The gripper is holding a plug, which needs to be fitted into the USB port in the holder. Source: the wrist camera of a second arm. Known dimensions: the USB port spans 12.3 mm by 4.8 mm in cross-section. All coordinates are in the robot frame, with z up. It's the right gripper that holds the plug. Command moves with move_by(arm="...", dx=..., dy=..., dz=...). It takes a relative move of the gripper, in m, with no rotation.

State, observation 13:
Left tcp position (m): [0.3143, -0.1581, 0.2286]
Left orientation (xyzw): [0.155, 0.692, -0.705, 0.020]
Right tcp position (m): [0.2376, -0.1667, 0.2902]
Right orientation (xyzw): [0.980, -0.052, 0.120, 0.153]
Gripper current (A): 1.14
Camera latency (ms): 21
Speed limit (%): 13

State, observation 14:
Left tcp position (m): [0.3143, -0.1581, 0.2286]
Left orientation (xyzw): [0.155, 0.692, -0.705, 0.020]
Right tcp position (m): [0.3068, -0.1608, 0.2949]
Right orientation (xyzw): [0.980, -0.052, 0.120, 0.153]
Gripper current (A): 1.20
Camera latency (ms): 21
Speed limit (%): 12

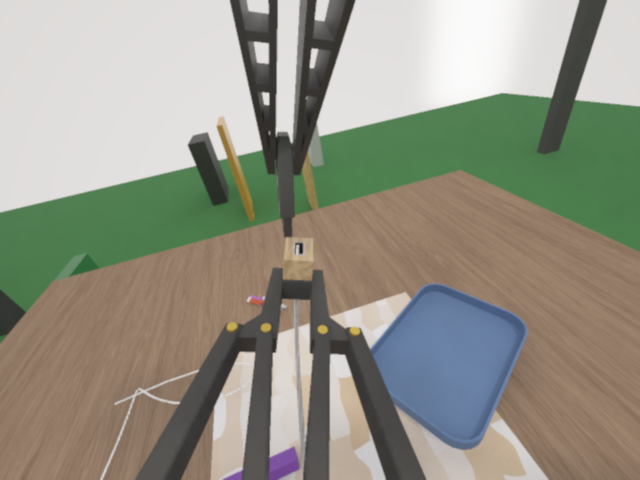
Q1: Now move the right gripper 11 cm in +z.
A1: move_by(arm="right", dx=0.0000, dy=0.0000, dz=0.1100)

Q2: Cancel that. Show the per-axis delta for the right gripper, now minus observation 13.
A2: [0.0692, 0.0059, 0.0047]
